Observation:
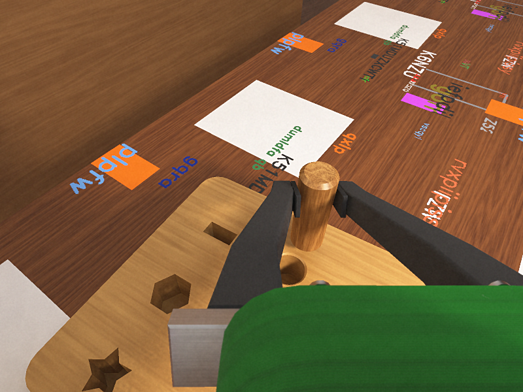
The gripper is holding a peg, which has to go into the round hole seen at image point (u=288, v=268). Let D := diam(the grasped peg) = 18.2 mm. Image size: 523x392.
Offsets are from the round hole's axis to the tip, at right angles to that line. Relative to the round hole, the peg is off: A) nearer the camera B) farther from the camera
B
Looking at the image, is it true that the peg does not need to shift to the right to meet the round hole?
Yes
